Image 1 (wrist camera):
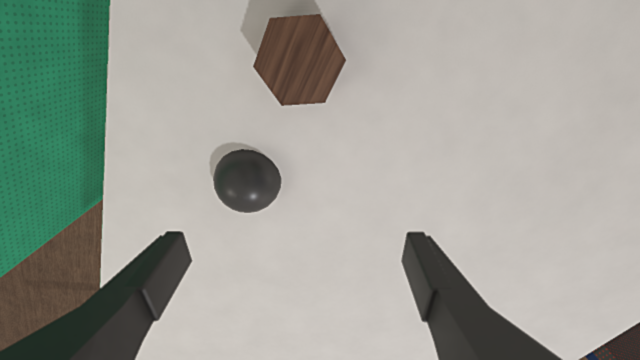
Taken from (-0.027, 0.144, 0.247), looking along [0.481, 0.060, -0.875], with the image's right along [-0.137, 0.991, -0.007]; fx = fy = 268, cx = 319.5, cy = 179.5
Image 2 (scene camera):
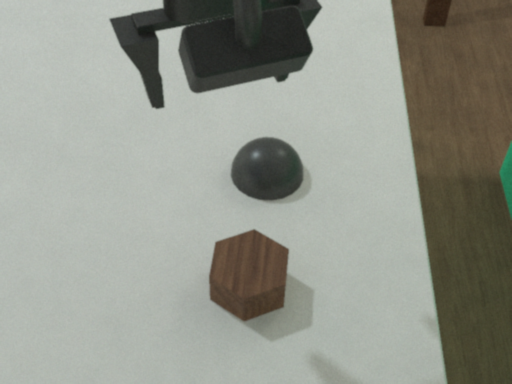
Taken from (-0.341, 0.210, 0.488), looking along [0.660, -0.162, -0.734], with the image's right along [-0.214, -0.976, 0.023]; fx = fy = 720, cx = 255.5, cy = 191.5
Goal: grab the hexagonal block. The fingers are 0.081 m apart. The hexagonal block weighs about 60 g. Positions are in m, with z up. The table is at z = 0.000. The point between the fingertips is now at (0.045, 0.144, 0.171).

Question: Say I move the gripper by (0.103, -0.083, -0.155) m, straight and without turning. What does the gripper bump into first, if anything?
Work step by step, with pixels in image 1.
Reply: Path of the gripper's tip: (295, 246) to (220, 207)
Height above the table: 0.171 m to 0.015 m
After 0.189 m, a finger hits the dome at (263, 202).
Answer: The dome
